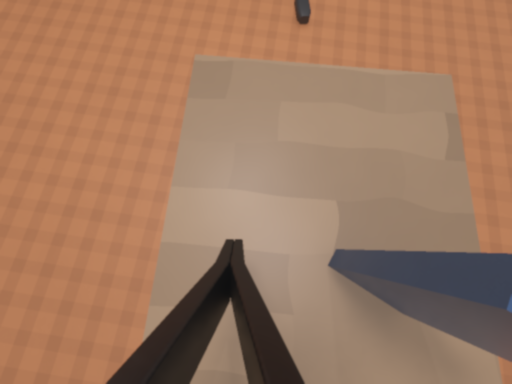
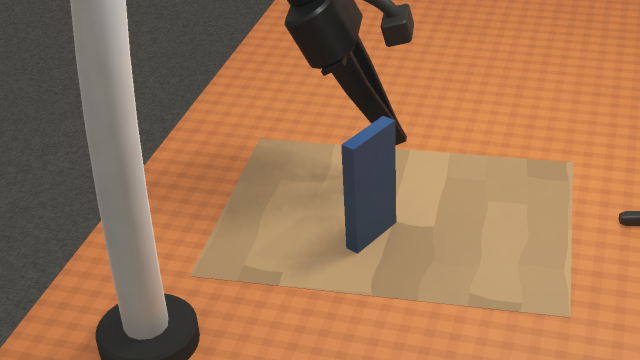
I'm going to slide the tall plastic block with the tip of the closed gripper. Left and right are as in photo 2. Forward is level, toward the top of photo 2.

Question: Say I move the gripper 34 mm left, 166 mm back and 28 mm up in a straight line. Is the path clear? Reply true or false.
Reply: false
